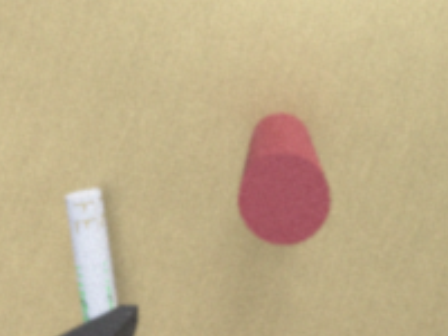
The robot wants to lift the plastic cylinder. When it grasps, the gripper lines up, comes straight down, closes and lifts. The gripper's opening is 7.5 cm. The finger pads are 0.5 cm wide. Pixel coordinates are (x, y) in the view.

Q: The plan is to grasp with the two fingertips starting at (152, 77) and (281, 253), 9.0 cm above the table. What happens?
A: A finger catches its edge, and pushes it aside.
